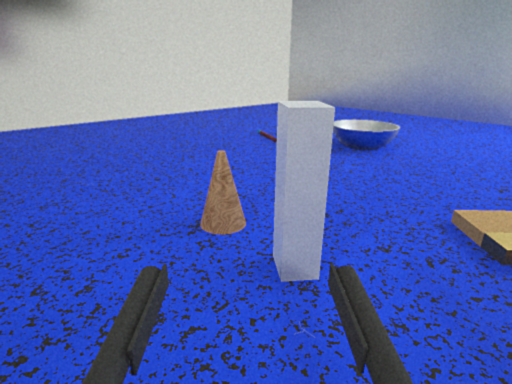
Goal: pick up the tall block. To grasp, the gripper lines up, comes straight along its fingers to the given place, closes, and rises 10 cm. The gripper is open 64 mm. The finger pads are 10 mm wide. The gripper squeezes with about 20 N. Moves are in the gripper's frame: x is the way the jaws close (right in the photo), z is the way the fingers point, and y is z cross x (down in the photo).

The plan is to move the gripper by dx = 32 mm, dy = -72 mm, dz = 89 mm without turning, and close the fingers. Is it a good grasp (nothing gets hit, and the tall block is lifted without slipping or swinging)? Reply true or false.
false
